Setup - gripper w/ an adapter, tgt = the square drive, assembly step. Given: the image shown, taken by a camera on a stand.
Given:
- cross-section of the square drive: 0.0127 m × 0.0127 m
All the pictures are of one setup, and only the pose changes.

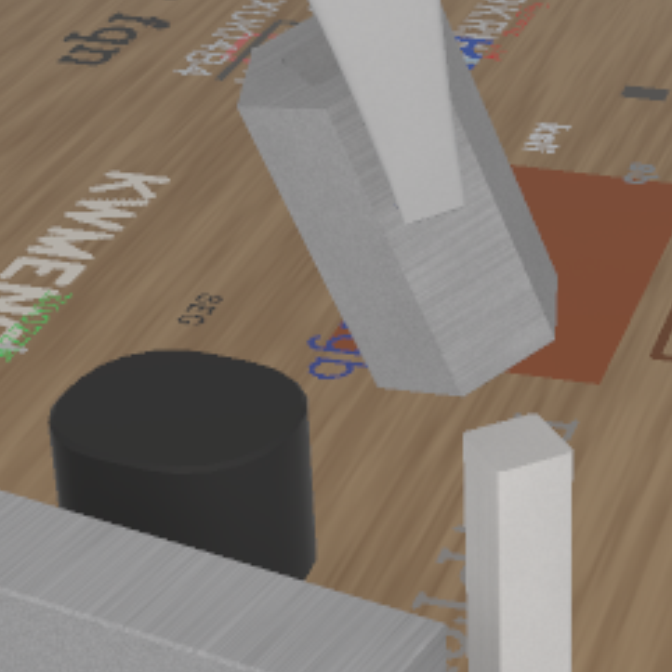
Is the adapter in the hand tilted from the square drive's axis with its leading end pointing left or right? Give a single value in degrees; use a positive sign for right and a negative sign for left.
20
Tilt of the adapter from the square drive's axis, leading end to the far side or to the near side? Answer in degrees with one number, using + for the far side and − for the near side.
6
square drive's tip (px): (517, 442)

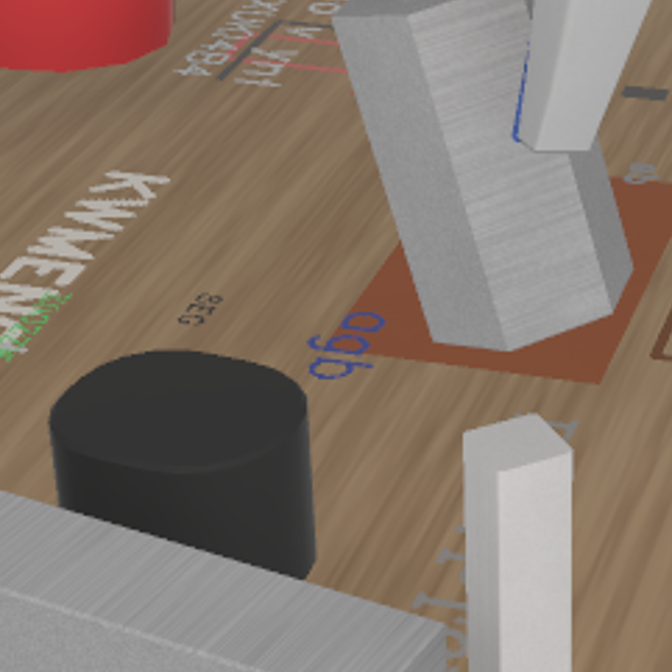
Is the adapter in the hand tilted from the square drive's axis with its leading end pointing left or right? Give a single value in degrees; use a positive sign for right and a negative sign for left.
15
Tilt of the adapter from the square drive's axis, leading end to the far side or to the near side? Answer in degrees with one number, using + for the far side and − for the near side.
-7
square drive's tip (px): (517, 442)

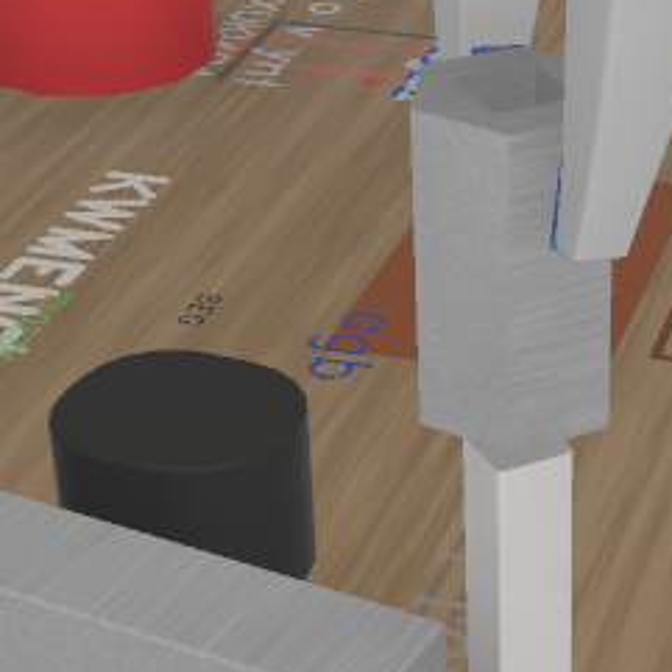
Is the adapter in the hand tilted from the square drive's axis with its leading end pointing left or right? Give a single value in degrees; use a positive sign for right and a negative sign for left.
0
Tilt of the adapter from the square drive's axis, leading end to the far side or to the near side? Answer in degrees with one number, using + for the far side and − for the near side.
0
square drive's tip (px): (517, 442)

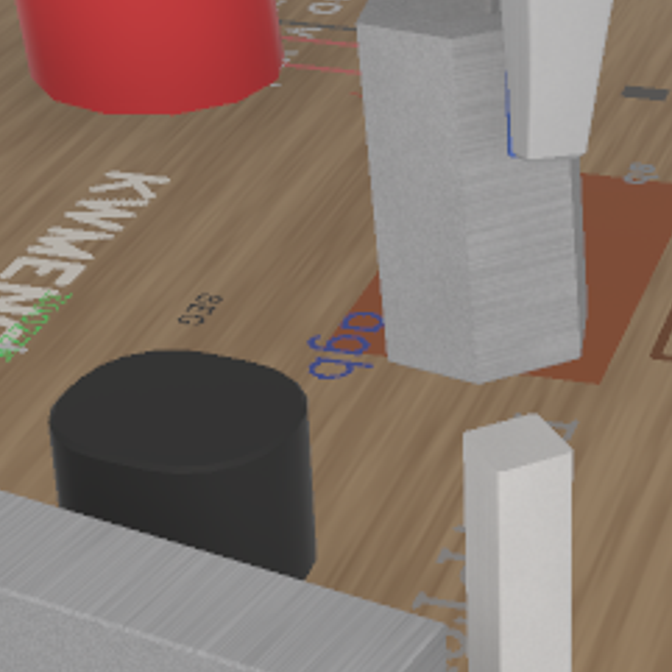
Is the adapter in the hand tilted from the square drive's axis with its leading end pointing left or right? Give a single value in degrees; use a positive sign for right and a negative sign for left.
3
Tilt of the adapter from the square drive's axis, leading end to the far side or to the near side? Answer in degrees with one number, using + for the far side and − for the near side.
-4
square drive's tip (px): (517, 442)
